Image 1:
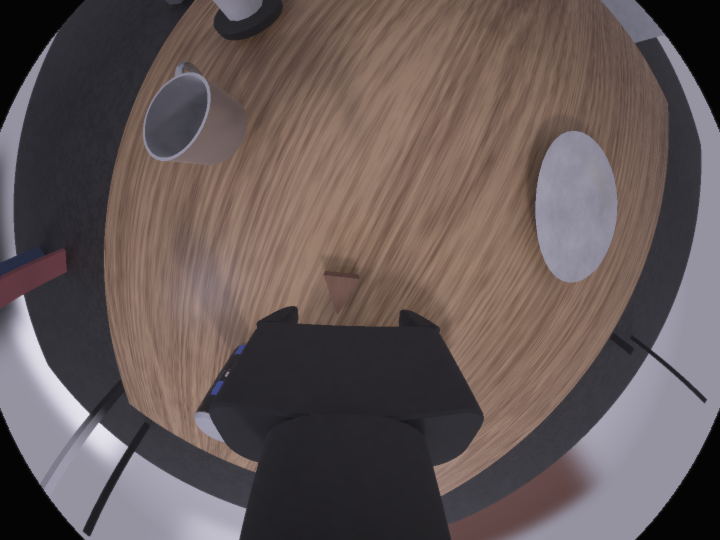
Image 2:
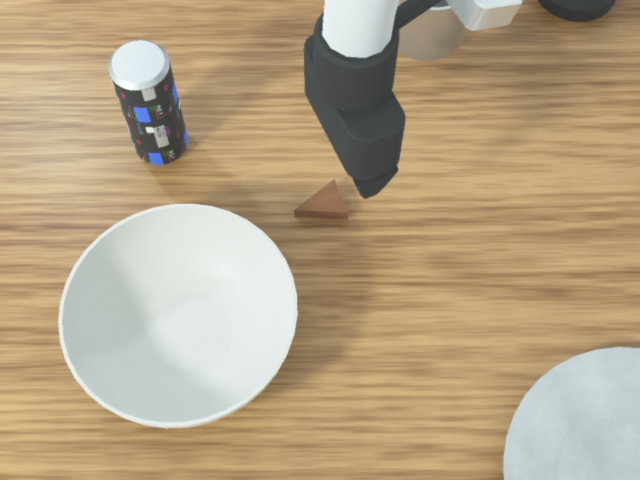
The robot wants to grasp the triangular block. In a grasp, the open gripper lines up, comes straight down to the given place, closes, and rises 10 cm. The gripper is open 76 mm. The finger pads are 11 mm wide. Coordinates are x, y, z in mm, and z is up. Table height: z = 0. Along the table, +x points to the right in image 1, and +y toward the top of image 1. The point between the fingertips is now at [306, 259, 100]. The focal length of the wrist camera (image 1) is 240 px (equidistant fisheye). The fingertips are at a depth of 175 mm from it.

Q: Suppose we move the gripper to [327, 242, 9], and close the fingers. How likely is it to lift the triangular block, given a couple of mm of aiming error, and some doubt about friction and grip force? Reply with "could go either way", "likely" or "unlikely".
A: unlikely

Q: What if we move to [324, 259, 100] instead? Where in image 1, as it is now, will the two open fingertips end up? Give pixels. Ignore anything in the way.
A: [320, 313] and [421, 315]

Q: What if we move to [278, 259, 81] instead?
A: [270, 302] and [360, 306]
